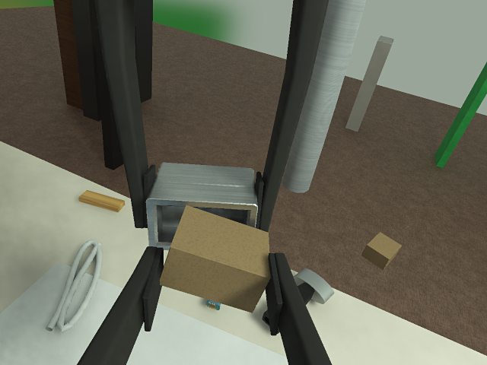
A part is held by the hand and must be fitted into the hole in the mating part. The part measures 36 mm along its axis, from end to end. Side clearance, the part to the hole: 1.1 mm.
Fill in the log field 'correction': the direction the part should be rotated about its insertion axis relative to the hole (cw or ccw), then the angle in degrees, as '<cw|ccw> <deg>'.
ccw 15
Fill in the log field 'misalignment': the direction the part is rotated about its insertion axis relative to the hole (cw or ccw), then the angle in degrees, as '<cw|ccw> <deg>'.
cw 15
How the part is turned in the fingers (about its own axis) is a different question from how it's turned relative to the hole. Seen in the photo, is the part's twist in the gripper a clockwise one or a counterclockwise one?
It's a clockwise twist.
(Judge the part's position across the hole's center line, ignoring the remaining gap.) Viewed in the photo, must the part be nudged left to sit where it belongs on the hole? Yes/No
Yes
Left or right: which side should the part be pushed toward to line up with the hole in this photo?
left
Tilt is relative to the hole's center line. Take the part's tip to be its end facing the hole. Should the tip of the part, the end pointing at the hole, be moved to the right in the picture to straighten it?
No
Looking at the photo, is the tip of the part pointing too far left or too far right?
It's pointing too far right.
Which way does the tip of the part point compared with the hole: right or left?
Right
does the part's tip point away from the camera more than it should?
yes
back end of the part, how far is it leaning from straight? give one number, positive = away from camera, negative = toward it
-5°
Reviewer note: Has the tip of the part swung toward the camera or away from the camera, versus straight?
The tip has swung 5° away from the camera.
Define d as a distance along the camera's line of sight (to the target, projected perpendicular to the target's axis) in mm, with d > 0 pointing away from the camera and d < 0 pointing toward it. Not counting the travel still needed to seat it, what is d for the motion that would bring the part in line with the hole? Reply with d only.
-2
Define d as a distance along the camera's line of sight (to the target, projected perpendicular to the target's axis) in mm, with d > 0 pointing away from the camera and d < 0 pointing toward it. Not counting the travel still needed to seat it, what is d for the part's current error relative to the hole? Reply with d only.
2
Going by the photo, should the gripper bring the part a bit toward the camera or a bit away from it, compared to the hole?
A bit toward the camera, 2 mm.
